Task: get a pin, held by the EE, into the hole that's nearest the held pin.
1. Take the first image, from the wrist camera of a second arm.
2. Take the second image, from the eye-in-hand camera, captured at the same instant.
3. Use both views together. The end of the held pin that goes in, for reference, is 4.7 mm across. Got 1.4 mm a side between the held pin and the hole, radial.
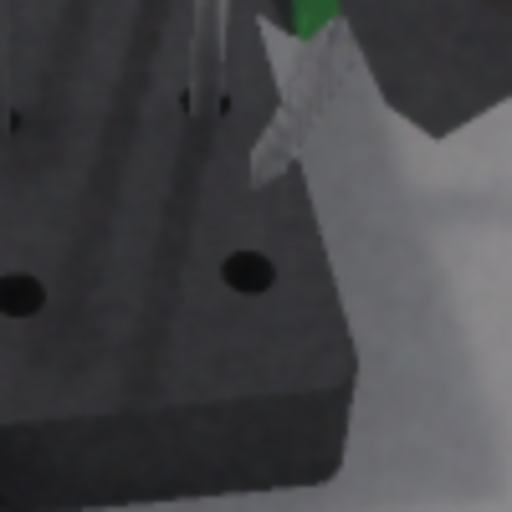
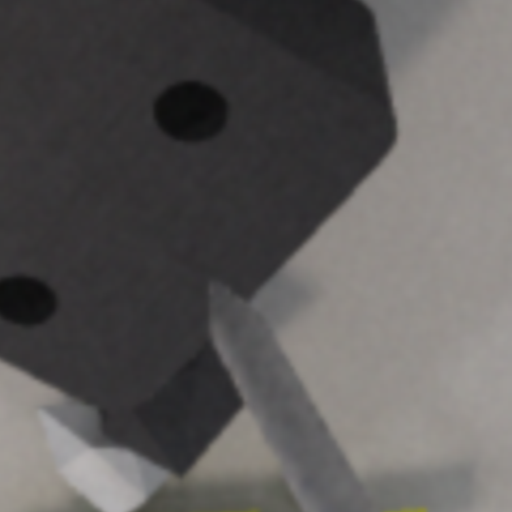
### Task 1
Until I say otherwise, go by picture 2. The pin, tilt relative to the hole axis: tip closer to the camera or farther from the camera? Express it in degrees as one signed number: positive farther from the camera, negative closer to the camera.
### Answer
2
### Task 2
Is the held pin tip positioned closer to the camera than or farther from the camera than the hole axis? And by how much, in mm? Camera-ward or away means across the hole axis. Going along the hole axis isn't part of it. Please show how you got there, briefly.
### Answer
Picture 2: tip at (213, 282), hole at (191, 112)
Picture 1: tip at (251, 187), hole at (248, 272)
Let g be the gap along the axis, d the offset away from picture 2's camera, and s the offset to the right in picture 2
s ≈ 2.3 mm
In picture 2 it looks 15.4 mm out along the axis: 0.55 g + 0.84 d - 0.01 s = 15.4
In picture 1 it looks 10.6 mm out along the axis: 0.62 g - 0.6 d - 0.5 s = 10.6
Solving: g = 22.5 mm, d = 3.6 mm
Answer: Farther, 3.6 mm
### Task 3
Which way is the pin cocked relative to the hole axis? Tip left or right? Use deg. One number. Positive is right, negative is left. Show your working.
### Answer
Tip at (213, 282)
20 mm back along its center line: (293, 428)
If it were straight, that would be at (213, 441)
The difference has a component of 80.1 px right
At about 13.24 px/mm, that's 80.1 / 13.24 = 6.0 mm
Its rear end leans asin(6.0 / 20) = 17° that way, so its tip points left
Answer: -17
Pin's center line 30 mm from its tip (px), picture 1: (329, 66)
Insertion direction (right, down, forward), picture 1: [0.02, 0.78, 0.63]
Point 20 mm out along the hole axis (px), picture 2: (187, 233)
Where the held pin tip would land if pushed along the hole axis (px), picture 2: (213, 142)
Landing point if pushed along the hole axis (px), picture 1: (241, 296)
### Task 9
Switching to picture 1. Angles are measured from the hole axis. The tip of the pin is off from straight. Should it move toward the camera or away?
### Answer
toward
